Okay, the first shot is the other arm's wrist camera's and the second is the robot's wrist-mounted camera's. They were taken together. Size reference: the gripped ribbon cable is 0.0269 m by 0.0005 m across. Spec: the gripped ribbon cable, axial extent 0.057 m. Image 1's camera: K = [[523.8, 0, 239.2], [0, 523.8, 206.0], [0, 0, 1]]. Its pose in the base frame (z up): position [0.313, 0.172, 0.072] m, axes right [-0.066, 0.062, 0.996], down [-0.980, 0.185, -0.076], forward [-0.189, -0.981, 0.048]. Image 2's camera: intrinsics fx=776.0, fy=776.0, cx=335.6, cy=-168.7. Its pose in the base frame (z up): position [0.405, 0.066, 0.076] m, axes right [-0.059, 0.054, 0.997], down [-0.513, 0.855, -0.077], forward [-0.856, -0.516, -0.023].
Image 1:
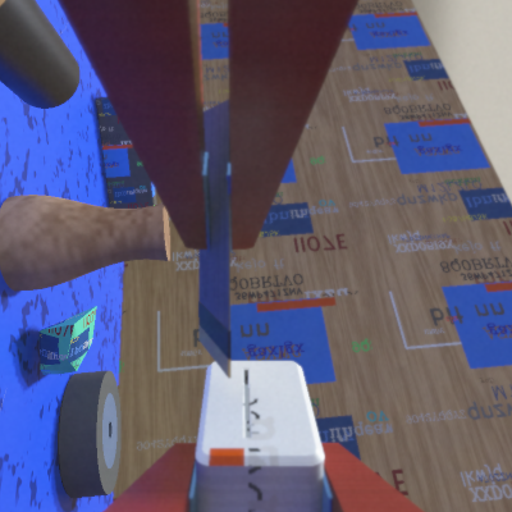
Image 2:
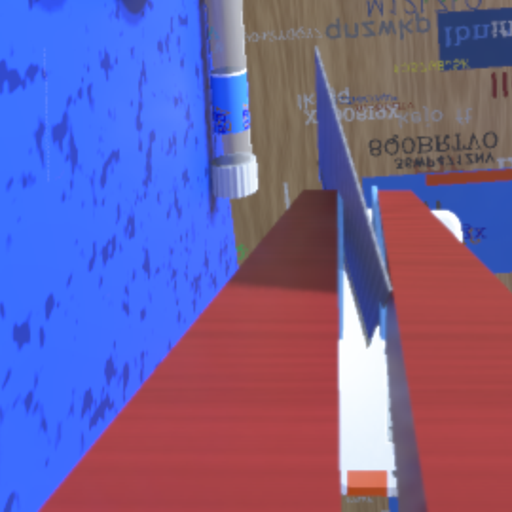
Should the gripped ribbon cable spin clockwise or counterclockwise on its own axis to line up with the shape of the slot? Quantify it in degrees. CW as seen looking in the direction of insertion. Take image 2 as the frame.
18° clockwise

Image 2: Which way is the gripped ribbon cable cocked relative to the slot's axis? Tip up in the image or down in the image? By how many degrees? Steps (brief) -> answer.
Tip at (342, 257)
50 mm back along its center line: (348, 175)
If it were straight, that would be at (348, 221)
The difference has a component of 46.4 px up in the image
At about 9.41 px/mm, that's 46.4 / 9.41 = 4.9 mm
Its rear end leans asin(4.9 / 50) = 6° that way, so its tip points down in the image
=> 6° down

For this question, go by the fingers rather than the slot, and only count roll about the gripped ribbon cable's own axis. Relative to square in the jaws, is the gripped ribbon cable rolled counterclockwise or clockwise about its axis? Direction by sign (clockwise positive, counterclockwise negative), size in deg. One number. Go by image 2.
-18

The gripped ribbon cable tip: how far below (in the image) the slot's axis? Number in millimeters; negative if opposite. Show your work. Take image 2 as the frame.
Tip at (342, 257), slot at (388, 336)
Gap along the axis ≈ 4.1 mm
Pushed straight in, it lands at (342, 259)
Its miss has a component of 77.6 px up in the image
Scale that way ≈ 6.88 px/mm
Offset = 77.6 / 6.88 = 11.3 mm
=> -11.3
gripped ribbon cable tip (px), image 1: (213, 356)
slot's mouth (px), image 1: (246, 398)
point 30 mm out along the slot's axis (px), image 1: (247, 260)
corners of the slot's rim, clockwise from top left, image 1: (243, 369), (248, 369), (250, 436), (245, 436)
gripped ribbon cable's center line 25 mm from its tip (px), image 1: (212, 249)
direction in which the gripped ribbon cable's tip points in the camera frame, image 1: [0.00, 1.00, 0.06]
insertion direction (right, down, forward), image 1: [0.00, 0.99, 0.16]
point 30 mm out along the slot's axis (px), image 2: (402, 337)
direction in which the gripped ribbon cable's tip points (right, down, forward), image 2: [-0.01, 0.62, 0.78]
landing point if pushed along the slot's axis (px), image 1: (213, 373)

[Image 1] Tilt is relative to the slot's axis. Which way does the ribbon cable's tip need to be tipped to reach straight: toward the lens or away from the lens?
Away from the lens, by 6°.

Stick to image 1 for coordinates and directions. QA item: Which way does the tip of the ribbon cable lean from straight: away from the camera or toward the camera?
The tip leans 6° toward the camera.
